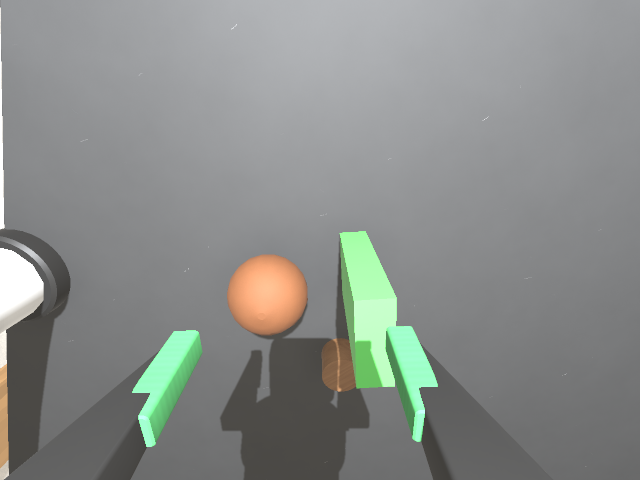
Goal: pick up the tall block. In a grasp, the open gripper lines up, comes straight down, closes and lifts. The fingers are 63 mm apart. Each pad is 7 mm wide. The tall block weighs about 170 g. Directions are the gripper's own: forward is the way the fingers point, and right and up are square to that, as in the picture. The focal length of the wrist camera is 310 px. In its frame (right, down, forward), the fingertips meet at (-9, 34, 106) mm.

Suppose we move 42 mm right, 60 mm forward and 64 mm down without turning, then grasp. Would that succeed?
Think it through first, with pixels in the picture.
Open fingertips: (323, 366) and (429, 363)
Their height above the table: 129 mm
Way in: clear.
Between the pads: nothing. They close 6 mm short of it.
Answer: No

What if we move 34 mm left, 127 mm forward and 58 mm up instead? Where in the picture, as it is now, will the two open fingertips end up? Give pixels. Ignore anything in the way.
(204, 147) and (299, 145)

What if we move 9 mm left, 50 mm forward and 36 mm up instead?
(209, 205) and (347, 202)

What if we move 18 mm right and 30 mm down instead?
(260, 407) and (428, 404)

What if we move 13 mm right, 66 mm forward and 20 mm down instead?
(270, 296) and (382, 294)

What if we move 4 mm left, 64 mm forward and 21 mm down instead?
(240, 299) and (353, 296)

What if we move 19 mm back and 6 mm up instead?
(173, 368) and (400, 364)

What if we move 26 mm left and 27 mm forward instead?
(162, 302) and (310, 299)

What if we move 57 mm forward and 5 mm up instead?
(239, 262) and (363, 259)
